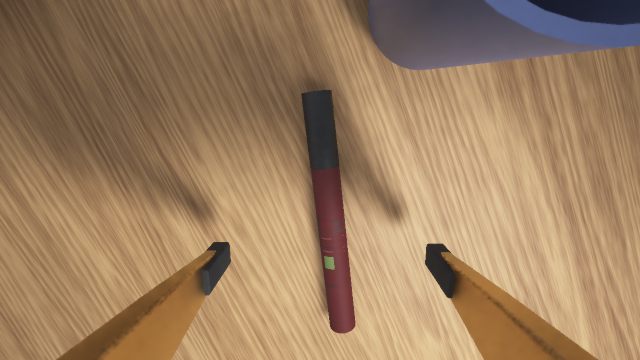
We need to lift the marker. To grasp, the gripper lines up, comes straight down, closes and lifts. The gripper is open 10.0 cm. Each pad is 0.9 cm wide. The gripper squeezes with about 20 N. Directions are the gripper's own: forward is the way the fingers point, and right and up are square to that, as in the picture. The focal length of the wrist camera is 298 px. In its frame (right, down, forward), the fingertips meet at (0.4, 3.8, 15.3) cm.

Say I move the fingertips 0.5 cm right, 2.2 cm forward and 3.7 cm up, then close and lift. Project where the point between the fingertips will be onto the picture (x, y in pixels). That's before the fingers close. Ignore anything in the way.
(335, 174)

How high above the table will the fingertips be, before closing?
0.7 cm

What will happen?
It's held firmly, and lifts cleanly.

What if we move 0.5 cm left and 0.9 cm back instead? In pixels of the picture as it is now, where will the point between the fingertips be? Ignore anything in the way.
(317, 262)

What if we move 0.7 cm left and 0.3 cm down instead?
(314, 258)

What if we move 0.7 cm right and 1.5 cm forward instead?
(340, 241)

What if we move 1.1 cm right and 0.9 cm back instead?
(350, 262)

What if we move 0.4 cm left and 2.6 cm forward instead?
(320, 233)
